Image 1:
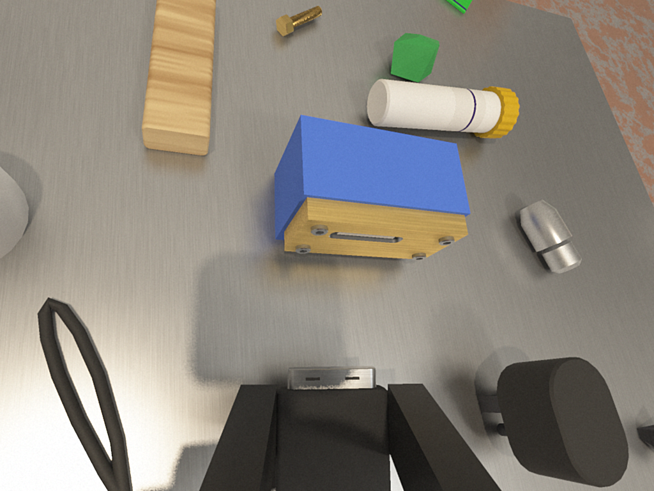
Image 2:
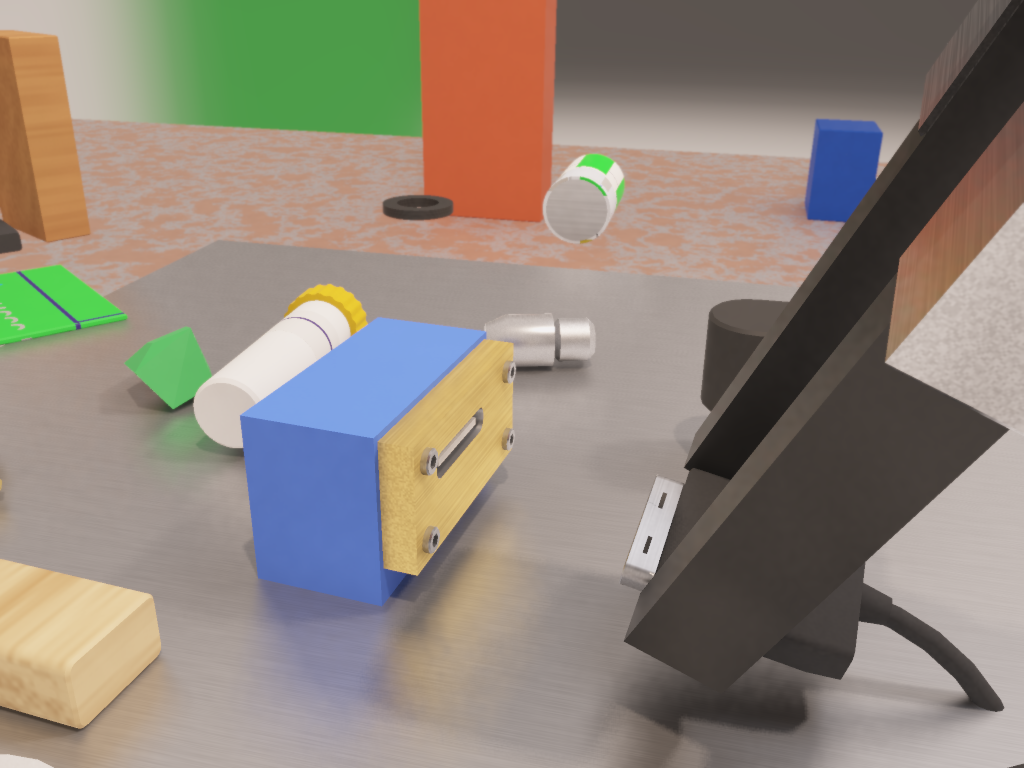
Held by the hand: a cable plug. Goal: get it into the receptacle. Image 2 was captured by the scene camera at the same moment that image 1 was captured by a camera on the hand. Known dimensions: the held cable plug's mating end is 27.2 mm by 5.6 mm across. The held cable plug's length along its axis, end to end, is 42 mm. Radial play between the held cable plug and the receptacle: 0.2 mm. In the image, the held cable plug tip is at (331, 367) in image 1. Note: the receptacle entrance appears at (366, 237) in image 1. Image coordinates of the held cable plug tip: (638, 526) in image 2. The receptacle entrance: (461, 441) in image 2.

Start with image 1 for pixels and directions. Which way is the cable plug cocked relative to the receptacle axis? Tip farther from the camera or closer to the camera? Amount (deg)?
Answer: closer, 10°

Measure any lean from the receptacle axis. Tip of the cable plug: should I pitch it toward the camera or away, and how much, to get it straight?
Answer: Away, 10°

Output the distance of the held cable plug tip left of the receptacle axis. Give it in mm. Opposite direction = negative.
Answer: 15

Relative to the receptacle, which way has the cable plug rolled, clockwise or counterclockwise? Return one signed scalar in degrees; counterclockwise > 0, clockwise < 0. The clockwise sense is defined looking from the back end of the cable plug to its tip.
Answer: 16

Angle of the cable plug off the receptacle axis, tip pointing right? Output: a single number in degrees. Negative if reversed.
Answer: 3

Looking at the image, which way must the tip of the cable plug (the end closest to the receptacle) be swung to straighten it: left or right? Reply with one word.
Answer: left

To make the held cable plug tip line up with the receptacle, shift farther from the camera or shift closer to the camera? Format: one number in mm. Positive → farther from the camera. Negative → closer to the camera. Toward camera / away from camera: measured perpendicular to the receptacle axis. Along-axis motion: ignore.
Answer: 2

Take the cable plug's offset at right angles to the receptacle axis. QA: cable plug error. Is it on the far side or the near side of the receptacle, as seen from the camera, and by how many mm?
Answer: Near side, 2 mm
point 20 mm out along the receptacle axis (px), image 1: (372, 293)
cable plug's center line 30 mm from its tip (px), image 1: (332, 472)
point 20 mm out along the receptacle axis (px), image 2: (548, 456)
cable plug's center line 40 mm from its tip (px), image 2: (843, 596)
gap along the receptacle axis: 43 mm
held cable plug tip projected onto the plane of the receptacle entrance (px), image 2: (436, 489)
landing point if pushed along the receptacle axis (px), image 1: (324, 239)
